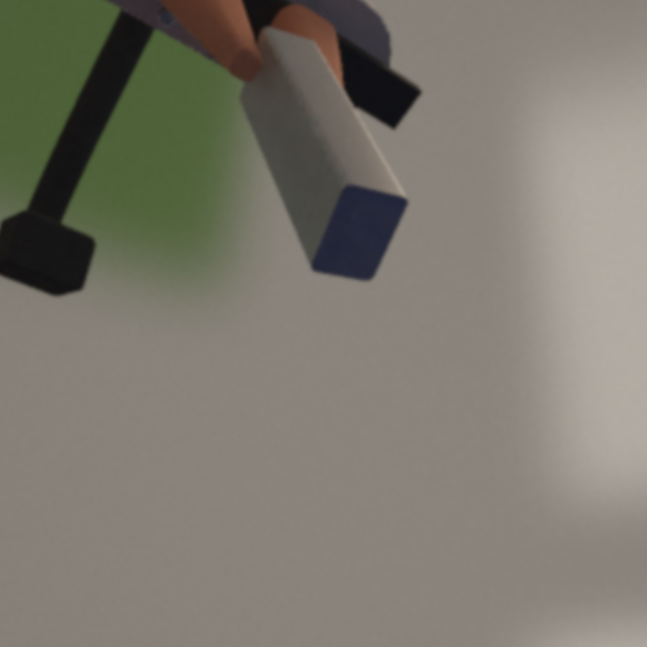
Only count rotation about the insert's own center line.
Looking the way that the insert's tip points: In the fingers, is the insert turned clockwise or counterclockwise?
Clockwise
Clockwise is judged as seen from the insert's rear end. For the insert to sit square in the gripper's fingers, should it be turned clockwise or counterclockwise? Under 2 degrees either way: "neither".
Counterclockwise
